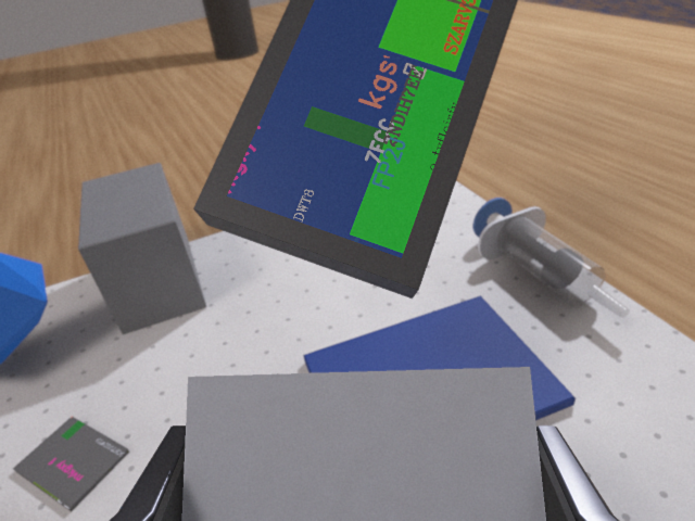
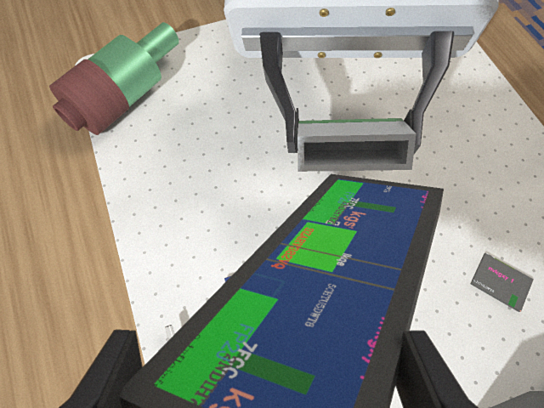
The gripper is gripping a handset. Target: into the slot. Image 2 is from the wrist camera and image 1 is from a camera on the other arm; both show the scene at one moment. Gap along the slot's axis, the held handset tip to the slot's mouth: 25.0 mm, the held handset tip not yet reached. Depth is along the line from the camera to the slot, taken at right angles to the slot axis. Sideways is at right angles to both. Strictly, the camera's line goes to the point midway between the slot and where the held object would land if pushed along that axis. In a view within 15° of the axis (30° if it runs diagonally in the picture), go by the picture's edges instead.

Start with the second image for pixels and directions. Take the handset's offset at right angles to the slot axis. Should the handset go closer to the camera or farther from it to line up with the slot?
Closer
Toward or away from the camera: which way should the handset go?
Toward the camera
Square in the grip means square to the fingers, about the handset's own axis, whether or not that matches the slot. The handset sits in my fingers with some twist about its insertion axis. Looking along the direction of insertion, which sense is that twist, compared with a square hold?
Counterclockwise
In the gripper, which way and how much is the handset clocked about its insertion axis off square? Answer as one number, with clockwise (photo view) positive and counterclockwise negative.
-3°
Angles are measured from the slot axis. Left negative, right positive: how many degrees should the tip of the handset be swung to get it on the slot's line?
-20°
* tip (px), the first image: (306,255)
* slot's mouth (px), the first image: (358,373)
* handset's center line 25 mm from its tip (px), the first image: (346,153)
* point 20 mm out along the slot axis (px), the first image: (354,266)
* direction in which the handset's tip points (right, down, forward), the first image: [-0.35, 0.91, -0.21]
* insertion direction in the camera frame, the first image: [0.03, 0.97, -0.23]
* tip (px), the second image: (383,191)
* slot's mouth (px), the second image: (355,153)
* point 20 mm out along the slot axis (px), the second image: (360,167)
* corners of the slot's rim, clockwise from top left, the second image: (303,142), (408,140), (406,164), (304,165)
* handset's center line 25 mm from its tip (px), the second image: (369,215)
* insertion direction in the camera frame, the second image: [0.08, -0.43, 0.90]
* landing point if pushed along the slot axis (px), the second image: (374,172)
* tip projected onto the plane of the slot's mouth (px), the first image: (307,375)
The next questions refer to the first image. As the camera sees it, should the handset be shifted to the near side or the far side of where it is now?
the near side
